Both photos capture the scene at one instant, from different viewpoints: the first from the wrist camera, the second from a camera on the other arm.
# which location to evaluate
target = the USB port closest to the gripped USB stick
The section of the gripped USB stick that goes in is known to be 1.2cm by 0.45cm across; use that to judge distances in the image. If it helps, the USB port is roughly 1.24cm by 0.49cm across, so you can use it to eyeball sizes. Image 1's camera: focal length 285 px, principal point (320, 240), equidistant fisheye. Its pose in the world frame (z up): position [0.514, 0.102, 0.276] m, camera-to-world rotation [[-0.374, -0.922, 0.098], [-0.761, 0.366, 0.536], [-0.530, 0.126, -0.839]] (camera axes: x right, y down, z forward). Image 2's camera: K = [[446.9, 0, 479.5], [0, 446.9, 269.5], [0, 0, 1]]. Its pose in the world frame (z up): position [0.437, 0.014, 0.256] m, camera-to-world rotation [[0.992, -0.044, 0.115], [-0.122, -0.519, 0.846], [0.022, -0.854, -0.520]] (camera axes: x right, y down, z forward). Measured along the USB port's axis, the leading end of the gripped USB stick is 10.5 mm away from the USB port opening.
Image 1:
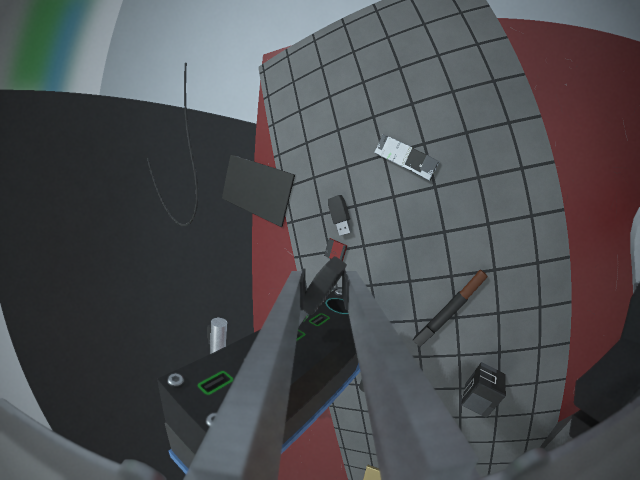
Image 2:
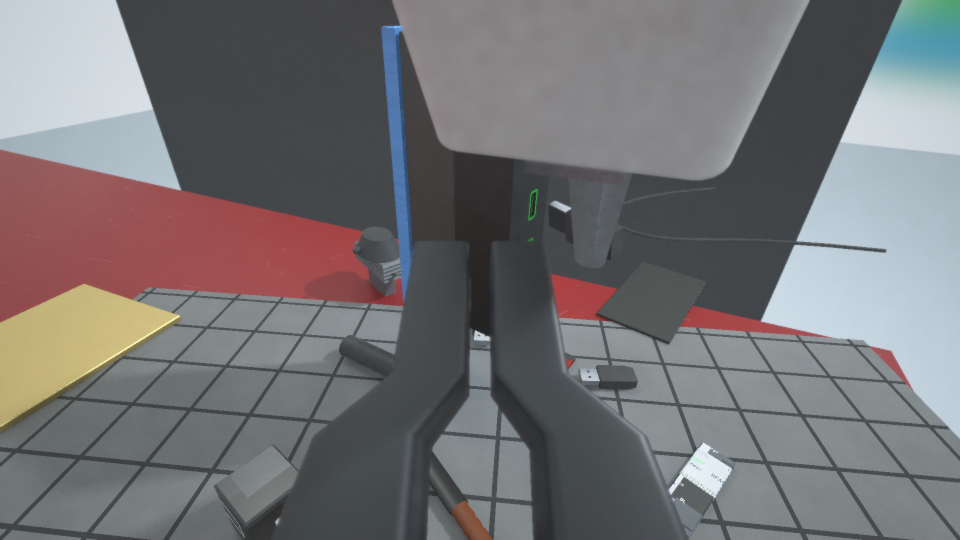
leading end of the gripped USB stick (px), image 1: (299, 319)
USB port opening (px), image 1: (293, 336)
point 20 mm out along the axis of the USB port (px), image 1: (300, 303)
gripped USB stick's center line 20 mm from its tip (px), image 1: (318, 292)
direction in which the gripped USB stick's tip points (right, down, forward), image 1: [-0.47, 0.79, 0.41]
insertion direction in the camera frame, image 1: [-0.22, 0.93, 0.28]
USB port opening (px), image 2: (532, 204)
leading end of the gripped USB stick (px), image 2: (551, 213)
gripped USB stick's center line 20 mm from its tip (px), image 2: (585, 229)
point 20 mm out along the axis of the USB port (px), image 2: (572, 215)
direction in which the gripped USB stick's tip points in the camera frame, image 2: [-0.61, -0.43, 0.67]
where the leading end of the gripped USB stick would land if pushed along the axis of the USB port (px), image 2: (531, 207)
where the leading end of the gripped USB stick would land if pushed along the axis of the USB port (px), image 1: (295, 336)
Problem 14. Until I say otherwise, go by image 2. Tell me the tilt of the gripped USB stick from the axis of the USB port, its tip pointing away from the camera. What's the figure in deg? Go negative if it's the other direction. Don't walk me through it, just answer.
16
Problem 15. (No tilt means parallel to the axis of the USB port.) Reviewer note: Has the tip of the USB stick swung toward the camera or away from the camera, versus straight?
The tip has swung 16° away from the camera.
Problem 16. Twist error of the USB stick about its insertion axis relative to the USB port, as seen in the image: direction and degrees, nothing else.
counterclockwise 12°
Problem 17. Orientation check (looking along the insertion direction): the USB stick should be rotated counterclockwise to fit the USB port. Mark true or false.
False
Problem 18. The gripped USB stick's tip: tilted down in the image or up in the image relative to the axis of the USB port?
up
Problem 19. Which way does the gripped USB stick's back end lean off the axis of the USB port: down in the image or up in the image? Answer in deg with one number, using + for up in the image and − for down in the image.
-8
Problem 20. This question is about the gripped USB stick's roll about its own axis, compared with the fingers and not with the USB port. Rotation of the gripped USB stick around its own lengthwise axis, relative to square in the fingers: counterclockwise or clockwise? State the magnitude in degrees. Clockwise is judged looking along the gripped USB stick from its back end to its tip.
25° clockwise
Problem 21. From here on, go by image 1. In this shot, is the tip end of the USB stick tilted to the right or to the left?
It's tilted to the left.
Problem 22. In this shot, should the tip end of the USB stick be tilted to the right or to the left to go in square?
It should be tilted to the right.
